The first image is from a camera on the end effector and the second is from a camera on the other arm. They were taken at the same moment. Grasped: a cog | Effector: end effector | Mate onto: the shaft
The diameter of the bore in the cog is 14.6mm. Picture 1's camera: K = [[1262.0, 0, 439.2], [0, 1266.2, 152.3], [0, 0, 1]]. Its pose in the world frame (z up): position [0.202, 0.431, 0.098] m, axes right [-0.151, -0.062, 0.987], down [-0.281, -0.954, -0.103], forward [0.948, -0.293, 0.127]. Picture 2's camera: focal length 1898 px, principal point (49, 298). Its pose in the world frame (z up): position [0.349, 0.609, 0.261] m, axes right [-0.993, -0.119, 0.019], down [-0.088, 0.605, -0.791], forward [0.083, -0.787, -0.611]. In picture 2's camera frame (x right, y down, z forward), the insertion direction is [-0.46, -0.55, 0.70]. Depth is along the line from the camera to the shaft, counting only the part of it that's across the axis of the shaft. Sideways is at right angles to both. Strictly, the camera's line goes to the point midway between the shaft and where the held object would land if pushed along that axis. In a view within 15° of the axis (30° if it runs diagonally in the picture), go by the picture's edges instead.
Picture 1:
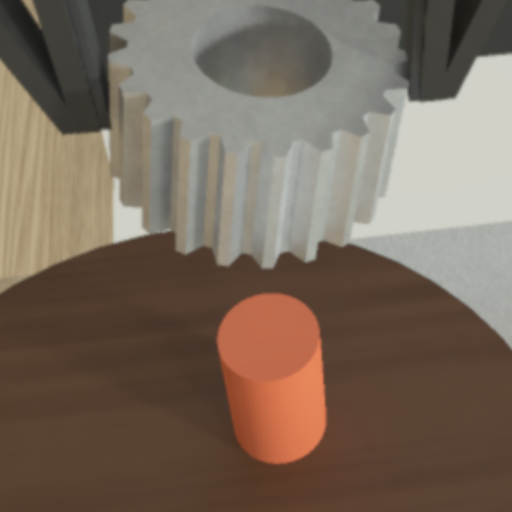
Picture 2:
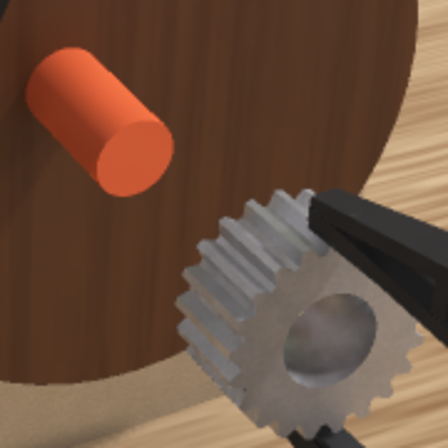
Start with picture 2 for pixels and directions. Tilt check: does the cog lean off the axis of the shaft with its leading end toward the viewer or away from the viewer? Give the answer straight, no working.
Away
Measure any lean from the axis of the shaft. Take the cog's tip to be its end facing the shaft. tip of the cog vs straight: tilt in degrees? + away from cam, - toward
+10.0°
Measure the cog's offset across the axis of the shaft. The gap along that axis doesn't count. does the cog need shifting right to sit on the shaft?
no
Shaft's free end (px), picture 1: (268, 336)
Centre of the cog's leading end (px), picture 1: (251, 161)
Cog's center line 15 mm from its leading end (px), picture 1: (261, 60)
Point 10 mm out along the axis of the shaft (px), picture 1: (263, 296)
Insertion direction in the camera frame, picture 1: [-0.03, 0.63, 0.77]
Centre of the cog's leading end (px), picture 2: (273, 287)
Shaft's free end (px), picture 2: (135, 158)
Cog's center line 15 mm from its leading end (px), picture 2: (324, 335)
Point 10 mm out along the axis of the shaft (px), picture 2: (166, 190)
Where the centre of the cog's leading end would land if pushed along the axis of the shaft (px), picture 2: (139, 153)
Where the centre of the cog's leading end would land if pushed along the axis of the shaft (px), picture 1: (275, 340)
